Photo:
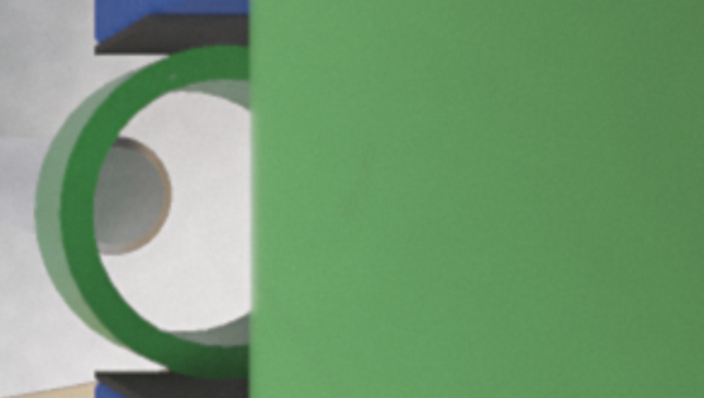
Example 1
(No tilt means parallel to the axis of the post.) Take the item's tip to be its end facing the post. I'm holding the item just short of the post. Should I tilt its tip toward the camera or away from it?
Toward the camera.
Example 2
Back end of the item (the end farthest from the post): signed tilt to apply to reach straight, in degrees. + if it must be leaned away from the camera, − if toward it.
3.4°
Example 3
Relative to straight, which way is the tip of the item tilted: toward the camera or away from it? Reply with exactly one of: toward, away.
away
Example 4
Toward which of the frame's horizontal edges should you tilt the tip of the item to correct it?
Toward the top edge
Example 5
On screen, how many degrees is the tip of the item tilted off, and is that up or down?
2.1°, down
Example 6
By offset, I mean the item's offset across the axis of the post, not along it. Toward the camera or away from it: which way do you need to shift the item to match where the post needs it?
Toward
